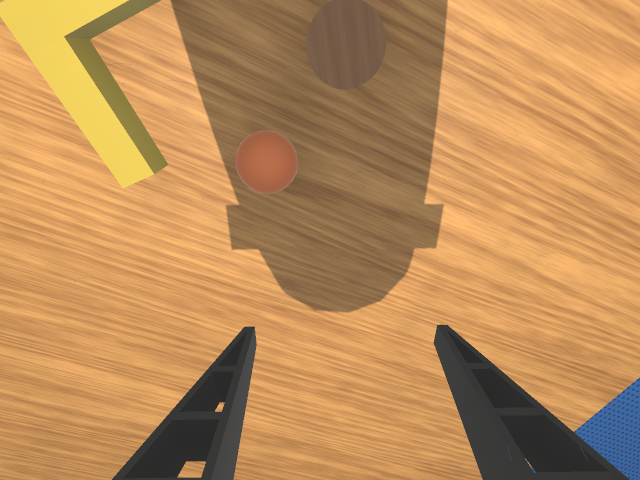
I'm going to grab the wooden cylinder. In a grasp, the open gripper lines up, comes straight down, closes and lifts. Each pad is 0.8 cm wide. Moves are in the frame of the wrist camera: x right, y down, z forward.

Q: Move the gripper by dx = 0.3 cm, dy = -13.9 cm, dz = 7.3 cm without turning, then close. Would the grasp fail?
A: No.

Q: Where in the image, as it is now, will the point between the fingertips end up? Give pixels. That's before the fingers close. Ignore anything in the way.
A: (341, 47)

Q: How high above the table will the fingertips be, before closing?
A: 2.1 cm

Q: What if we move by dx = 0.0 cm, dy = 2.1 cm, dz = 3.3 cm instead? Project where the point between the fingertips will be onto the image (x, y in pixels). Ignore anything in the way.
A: (340, 362)

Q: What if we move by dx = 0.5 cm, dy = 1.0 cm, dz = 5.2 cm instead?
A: (347, 324)
